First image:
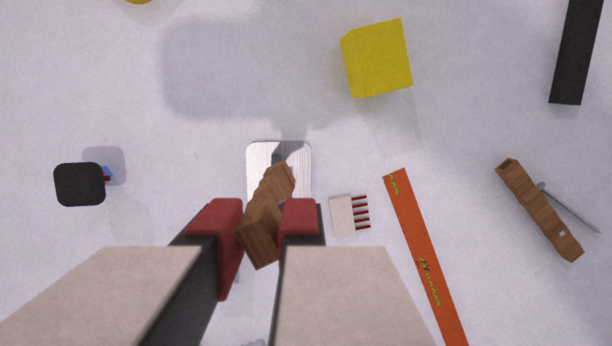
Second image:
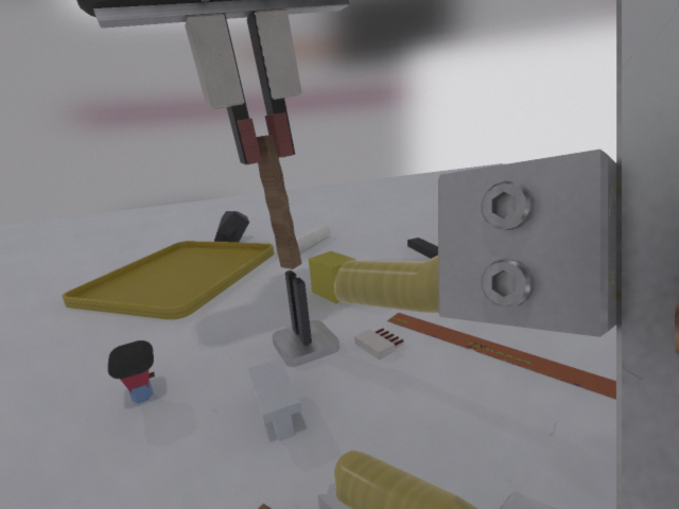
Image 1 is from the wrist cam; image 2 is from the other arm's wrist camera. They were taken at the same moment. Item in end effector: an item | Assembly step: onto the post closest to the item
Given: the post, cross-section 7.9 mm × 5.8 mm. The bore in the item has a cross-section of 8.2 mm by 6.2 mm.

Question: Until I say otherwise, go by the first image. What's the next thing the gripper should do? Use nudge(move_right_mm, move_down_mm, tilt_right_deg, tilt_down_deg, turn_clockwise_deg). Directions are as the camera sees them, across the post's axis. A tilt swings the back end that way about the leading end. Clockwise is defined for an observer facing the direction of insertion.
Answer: nudge(-1.8, 1.3, 5, 0, 26)
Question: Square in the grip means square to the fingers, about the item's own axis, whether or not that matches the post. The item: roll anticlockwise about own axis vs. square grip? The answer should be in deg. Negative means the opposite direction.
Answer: +27
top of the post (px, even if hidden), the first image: (277, 176)
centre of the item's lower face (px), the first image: (281, 174)
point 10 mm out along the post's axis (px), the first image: (277, 180)
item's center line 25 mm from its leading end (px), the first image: (277, 187)
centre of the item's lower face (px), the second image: (291, 265)
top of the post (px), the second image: (290, 271)
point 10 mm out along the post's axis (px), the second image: (288, 257)
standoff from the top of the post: 3 mm
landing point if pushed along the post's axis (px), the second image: (292, 270)
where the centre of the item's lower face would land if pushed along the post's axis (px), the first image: (281, 173)
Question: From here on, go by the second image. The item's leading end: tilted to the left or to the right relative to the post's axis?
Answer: right
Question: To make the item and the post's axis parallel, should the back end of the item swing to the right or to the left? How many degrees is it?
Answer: 5° right
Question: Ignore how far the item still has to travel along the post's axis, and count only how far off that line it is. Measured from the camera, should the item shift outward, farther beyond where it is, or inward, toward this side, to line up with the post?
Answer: Inward
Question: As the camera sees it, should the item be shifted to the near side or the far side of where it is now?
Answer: the near side
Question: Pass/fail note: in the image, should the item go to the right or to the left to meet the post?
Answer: To the left
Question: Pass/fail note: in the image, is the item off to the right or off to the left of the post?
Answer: Off to the right
